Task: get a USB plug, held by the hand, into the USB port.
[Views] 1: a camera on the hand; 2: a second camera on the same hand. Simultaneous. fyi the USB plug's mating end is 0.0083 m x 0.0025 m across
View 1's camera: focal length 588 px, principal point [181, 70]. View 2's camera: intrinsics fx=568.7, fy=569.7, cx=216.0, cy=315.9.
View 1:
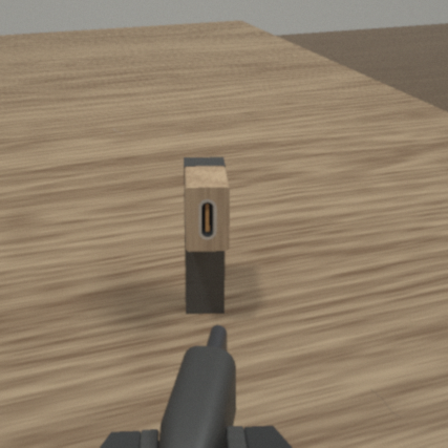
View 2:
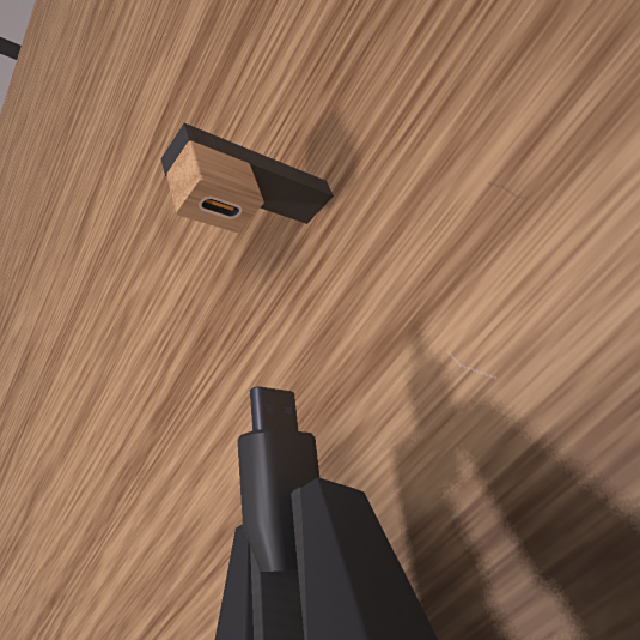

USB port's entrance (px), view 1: [207, 219]
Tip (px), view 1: [219, 348]
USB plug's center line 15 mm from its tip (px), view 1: [198, 426]
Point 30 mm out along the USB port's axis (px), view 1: [217, 308]
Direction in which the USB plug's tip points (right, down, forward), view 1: [0.24, -0.22, 0.95]
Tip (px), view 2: [272, 390]
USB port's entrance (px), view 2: [220, 207]
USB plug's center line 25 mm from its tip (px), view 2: [287, 564]
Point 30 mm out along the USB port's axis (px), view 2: [260, 334]
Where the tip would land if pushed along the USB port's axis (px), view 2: [216, 208]
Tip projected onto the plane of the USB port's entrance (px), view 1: [205, 216]

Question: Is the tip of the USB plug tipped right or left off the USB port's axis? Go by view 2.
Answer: Right

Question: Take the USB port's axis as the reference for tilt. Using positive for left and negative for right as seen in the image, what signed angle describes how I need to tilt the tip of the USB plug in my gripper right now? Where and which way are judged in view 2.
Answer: 12°

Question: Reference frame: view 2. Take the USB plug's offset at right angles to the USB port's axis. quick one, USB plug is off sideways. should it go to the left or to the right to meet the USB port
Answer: to the right

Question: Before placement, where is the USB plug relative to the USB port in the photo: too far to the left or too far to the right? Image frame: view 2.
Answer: It's too far to the left.

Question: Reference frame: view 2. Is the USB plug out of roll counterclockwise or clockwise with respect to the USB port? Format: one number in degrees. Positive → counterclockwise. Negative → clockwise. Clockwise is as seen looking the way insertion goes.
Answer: +1

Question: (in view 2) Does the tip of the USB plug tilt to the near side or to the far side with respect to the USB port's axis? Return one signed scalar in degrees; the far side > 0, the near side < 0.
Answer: -9

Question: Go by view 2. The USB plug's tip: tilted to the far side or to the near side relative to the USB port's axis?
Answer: Near side
